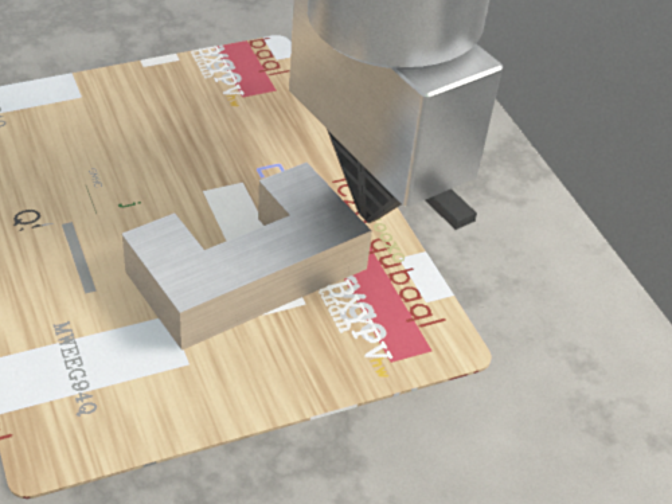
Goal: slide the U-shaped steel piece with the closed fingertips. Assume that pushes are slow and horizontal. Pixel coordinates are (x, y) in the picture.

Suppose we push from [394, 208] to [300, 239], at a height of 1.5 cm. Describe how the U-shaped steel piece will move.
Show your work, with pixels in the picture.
In the picture, it goes mostly left.
The center of mass is at [251, 257].
The push's line passes through the center of mass.
Pushing left, through the center of mass, slides it with almost no turn.
Answer: It slides along with almost no turn.
